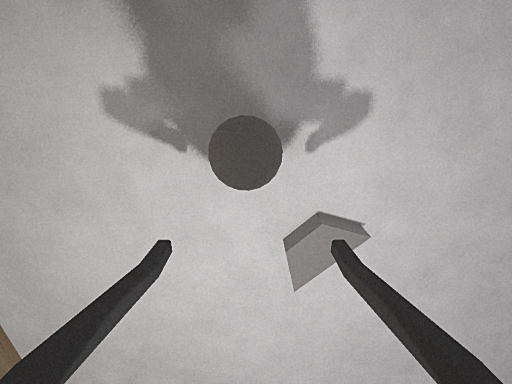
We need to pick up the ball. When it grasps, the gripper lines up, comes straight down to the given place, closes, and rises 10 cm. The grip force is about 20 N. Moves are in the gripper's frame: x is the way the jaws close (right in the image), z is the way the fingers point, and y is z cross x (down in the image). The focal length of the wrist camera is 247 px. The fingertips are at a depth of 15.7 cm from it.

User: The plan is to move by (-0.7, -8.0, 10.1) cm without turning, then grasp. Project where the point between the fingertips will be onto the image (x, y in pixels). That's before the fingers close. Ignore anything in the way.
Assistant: (244, 106)

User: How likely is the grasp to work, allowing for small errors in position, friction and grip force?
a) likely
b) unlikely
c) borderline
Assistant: b

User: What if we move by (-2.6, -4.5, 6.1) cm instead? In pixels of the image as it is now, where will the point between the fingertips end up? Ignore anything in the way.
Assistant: (219, 155)

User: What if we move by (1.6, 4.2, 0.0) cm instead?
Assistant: (274, 298)

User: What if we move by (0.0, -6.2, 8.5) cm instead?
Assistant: (252, 130)

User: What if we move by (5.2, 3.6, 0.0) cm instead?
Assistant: (327, 290)

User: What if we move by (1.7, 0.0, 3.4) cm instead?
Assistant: (274, 221)

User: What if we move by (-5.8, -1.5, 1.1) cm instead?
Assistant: (162, 216)

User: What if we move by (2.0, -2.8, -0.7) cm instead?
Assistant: (286, 212)
